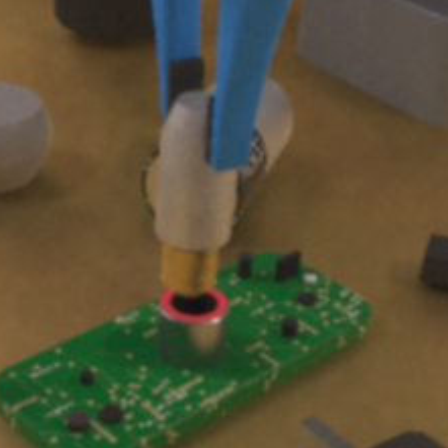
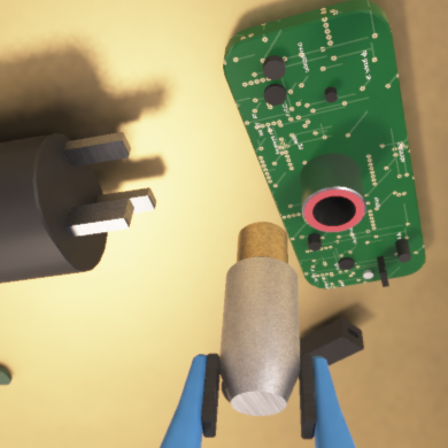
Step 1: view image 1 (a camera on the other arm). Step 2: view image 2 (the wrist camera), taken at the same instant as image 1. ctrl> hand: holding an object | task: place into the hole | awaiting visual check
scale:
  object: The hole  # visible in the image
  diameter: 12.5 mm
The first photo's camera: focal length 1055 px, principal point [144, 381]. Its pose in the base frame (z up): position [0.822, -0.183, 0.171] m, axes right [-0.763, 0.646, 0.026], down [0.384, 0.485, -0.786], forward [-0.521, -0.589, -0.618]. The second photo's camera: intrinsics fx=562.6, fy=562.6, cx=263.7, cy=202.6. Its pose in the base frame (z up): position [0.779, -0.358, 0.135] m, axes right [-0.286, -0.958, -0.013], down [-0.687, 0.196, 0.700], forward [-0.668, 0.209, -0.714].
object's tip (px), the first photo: [187, 285]
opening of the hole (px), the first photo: [194, 302]
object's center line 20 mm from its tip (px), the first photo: [194, 206]
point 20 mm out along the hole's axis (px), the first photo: [198, 233]
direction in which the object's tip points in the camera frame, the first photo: [-0.05, 0.79, 0.61]
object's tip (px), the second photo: [262, 233]
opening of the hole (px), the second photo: [334, 211]
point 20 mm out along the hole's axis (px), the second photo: [340, 265]
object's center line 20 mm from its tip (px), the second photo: [261, 301]
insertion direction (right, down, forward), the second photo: [0.01, -0.70, 0.71]
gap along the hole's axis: 20 mm
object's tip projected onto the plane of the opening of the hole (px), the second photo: [264, 178]
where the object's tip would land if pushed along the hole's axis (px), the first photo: [183, 357]
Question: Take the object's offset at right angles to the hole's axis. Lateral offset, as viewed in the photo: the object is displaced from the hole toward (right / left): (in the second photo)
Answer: Left
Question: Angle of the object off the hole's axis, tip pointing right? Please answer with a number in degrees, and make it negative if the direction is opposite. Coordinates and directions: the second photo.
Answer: 0
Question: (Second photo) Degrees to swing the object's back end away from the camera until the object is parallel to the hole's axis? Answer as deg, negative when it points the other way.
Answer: -1
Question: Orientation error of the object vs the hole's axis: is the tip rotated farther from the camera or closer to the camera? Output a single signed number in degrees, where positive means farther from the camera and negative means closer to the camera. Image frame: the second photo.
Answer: -1
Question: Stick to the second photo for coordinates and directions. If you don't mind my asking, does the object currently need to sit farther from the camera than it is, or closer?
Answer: farther
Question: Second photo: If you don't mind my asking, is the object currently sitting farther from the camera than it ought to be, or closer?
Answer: closer
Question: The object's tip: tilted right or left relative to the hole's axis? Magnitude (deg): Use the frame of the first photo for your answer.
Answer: 1° left
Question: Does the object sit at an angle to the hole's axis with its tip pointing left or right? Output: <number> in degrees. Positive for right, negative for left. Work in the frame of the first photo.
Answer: -1
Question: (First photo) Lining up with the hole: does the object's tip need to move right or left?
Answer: right
